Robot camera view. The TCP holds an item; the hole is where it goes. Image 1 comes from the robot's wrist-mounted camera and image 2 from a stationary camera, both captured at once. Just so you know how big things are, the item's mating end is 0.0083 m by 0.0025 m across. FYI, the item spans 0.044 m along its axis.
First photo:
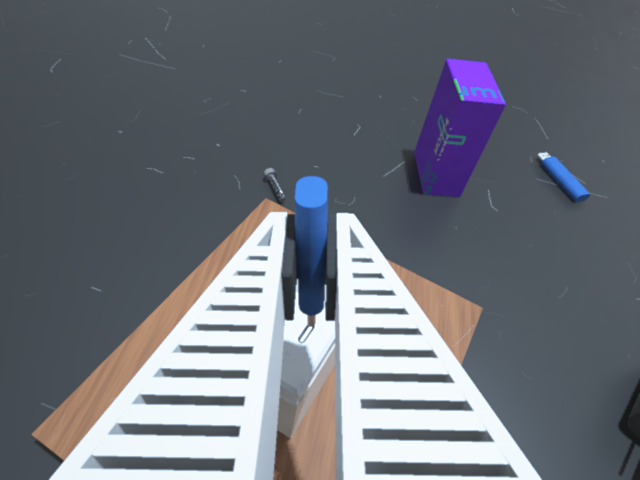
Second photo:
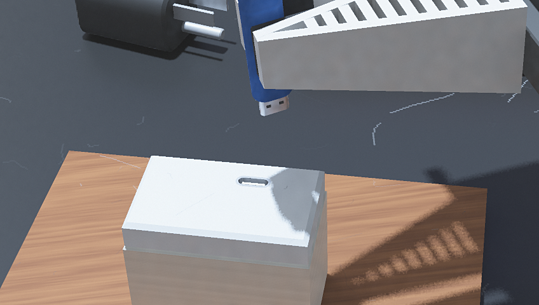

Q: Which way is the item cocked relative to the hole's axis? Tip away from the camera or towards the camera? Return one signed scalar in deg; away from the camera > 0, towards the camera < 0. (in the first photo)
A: -4.8
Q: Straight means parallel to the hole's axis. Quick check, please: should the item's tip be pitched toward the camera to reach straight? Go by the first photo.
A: No
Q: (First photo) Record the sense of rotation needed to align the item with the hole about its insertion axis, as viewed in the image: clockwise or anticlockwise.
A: clockwise
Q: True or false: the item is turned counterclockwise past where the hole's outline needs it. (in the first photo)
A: True
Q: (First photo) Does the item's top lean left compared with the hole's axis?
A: Yes
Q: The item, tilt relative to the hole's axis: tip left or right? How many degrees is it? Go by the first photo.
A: Right, 6.3°
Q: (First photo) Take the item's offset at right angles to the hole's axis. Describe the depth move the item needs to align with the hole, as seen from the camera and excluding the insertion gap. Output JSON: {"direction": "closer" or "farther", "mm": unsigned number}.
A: {"direction": "farther", "mm": 7}
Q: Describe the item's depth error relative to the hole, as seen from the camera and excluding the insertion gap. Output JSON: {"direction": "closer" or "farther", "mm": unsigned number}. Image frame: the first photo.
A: {"direction": "closer", "mm": 7}
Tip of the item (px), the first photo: x=311, y=315
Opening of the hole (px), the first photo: x=306, y=332
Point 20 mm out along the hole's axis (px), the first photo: x=312, y=301
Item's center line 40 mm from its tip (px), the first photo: x=311, y=207
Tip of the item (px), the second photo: x=274, y=110
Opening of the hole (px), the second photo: x=253, y=181
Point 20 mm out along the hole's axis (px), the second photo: x=249, y=127
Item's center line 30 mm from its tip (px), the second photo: x=263, y=27
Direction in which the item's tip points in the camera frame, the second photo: [0.10, 0.68, 0.72]
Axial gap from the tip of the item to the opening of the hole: 24 mm
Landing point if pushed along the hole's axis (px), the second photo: x=277, y=176
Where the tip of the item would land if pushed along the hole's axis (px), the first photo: x=304, y=352
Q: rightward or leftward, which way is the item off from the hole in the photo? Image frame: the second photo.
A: rightward
